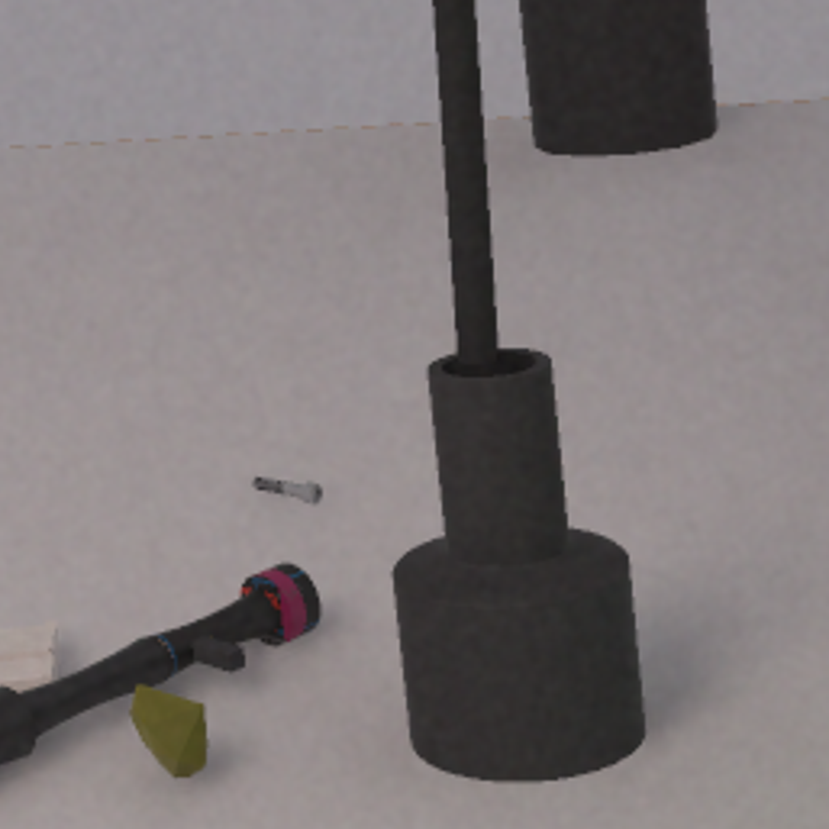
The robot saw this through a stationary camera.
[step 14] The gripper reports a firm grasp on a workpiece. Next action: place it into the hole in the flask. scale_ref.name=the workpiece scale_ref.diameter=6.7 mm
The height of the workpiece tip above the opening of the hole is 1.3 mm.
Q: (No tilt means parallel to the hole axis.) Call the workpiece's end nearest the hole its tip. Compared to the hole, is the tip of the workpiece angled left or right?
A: Left.
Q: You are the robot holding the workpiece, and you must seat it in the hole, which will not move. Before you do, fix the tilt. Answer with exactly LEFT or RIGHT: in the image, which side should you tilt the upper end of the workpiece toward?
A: LEFT
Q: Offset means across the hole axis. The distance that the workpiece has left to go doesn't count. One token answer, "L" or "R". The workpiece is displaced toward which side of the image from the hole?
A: L
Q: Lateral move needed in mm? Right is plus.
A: 2 mm
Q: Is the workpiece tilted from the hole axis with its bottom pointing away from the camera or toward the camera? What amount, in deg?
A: 0 degrees
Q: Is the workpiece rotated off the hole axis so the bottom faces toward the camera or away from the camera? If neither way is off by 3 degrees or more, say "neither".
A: neither
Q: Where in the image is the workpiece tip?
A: x=478, y=358
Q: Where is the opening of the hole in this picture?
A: x=489, y=364
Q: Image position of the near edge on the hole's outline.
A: x=490, y=376
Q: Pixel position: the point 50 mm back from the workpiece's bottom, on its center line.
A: x=457, y=57
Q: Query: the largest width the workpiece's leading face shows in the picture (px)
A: 42 px
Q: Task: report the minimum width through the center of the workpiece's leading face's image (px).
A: 11 px
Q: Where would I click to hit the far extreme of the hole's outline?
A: x=487, y=352
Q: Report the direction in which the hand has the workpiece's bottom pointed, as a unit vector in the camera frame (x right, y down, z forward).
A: [0.09, 0.99, 0.14]
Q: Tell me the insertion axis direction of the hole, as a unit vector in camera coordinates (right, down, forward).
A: [0.12, 0.98, 0.13]
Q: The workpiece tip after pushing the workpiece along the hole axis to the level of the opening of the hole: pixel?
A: x=479, y=366
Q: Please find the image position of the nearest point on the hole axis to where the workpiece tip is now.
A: x=488, y=356
